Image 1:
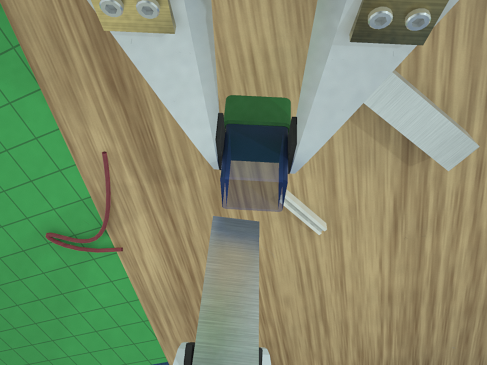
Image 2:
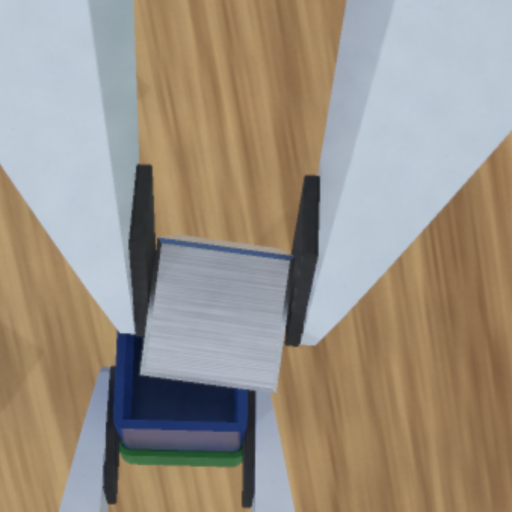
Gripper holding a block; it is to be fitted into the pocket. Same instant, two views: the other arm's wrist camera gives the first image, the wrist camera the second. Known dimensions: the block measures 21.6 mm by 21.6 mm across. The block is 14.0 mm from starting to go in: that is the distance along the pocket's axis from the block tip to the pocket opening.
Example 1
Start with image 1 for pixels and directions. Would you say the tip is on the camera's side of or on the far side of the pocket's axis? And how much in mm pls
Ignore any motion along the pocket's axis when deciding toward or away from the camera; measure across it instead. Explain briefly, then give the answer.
Image 1: tip at (233, 233), pocket at (253, 195)
Image 2: tip at (221, 291), pocket at (182, 364)
Let g be the gap along the axis, d the offset away from image 1's camera, and s the offset to the right in image 1
s ≈ -7.9 mm
In image 1 it looks 18.8 mm out along the axis: 0.86 g + 0.5 d + 0.01 s = 18.8
In image 2 it looks 15.3 mm out along the axis: 0.22 g + 0.97 d + 0.11 s = 15.3
Solving: g = 14.1 mm, d = 13.5 mm
Answer: Far side, 13.5 mm

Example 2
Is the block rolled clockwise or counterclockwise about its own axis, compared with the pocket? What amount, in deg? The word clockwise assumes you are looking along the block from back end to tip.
Clockwise, 6 deg

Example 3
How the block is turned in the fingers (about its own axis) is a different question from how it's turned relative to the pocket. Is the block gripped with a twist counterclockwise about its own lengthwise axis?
No

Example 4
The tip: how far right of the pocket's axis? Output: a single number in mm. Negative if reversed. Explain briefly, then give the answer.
Tip at (233, 233), pocket at (253, 195)
Gap along the axis ≈ 14.0 mm
Pushed straight in, it lands at (235, 207)
Its miss has a component of 16.4 px left
Scale that way ≈ 2.07 px/mm
Offset = 16.4 / 2.07 = 7.9 mm
Answer: -7.9

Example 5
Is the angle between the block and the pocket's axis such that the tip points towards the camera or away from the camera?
Away

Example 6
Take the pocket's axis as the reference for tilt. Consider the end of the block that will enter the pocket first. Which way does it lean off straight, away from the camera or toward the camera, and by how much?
Away from the camera, 19°

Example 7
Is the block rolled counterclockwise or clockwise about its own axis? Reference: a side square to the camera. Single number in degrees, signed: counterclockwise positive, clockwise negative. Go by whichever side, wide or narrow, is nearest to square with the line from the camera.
-4
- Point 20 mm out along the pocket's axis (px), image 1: (250, 234)
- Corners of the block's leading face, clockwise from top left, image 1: (214, 216), (257, 221), (251, 249), (211, 245)
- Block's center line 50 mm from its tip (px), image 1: (226, 328)
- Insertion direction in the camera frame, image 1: [0.06, -0.85, 0.53]
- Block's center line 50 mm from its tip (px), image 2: (218, 306)
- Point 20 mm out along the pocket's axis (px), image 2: (180, 343)
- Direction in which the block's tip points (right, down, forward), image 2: [0.01, -0.12, 0.99]
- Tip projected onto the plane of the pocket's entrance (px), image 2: (220, 308)

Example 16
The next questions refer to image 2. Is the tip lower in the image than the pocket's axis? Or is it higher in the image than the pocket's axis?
Higher

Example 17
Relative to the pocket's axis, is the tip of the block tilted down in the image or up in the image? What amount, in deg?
Up, 19 deg

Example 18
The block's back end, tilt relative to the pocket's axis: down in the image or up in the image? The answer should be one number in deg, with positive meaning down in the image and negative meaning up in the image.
+19
